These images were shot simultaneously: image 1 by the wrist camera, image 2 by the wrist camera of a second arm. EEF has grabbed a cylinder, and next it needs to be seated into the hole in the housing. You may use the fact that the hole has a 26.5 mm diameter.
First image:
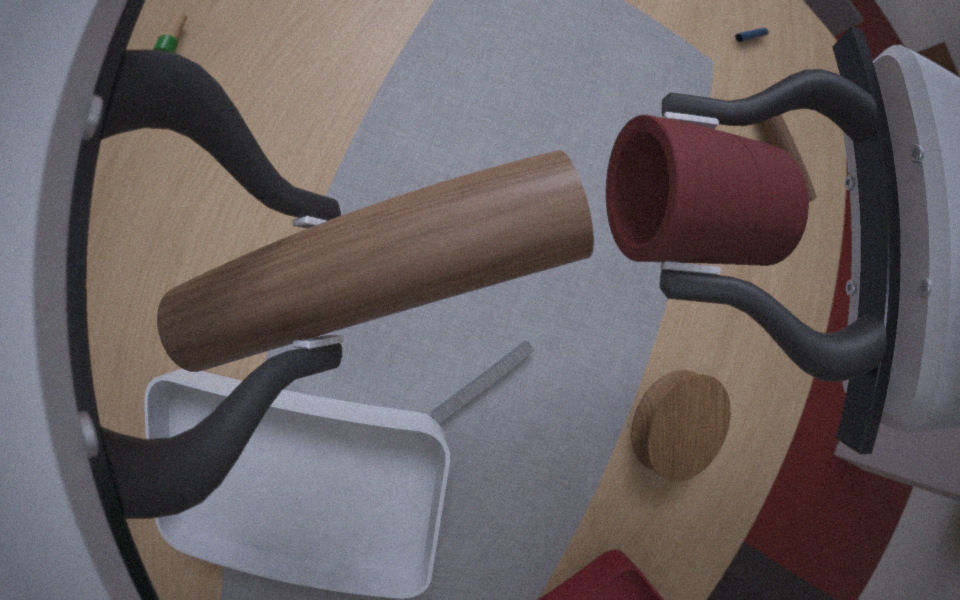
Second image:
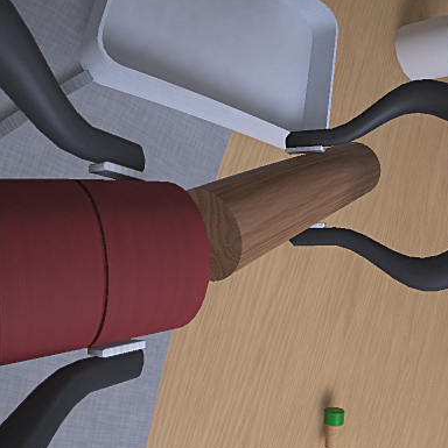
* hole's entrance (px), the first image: (635, 187)
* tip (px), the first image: (572, 204)
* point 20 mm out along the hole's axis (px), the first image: (554, 181)
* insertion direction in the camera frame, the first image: [0.99, -0.02, 0.12]
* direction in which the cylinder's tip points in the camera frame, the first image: [0.96, -0.27, -0.05]
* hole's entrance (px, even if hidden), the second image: (164, 255)
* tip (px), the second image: (202, 236)
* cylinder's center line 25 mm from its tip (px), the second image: (253, 212)
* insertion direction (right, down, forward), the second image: [-0.60, 0.11, -0.79]
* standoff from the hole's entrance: 14.7 mm
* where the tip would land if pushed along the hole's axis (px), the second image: (155, 238)
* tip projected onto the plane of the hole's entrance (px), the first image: (629, 207)

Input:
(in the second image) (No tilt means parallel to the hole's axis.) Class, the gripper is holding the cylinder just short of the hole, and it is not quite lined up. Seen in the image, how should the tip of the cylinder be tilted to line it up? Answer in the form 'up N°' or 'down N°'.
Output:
up 15°

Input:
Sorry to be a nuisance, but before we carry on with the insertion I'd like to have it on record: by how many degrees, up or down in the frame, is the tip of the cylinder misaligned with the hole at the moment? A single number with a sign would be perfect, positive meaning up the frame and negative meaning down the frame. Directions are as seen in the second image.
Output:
-15°

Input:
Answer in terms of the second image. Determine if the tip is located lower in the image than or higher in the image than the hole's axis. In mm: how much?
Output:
4.2 mm higher

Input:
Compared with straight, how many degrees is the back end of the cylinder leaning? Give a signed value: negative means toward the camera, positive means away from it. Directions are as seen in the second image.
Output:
+9°

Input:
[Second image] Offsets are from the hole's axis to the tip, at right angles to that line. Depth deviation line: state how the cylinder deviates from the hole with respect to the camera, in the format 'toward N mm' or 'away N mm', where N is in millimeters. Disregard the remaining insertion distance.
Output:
away 3.5 mm

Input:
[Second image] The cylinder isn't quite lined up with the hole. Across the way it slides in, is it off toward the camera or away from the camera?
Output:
away

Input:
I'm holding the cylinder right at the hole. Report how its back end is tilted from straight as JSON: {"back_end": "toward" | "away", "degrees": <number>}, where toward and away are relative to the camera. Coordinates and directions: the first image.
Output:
{"back_end": "away", "degrees": 5}
